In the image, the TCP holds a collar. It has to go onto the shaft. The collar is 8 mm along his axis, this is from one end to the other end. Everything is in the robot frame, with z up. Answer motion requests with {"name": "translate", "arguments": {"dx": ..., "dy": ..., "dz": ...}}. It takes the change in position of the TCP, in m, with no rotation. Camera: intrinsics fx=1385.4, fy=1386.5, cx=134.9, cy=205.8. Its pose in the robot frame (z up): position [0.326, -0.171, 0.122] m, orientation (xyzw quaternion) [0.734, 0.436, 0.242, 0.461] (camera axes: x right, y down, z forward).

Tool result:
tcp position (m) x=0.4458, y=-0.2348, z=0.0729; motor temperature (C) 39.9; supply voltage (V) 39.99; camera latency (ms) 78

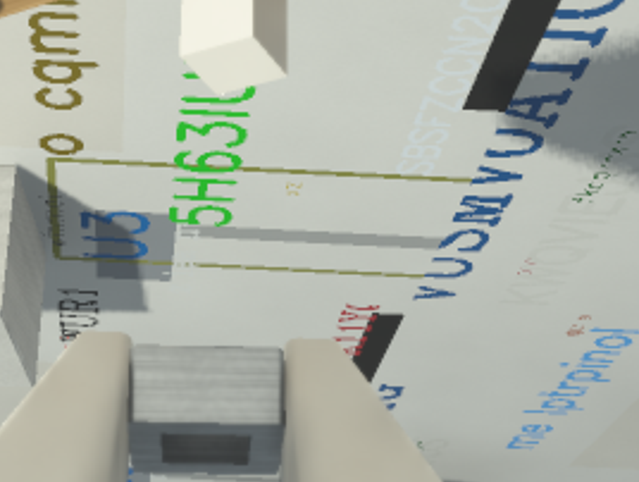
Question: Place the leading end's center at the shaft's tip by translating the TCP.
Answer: {"name": "translate", "arguments": {"dx": -0.0141, "dy": 0.0098, "dz": -0.0261}}
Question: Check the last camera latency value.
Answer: 78 ms
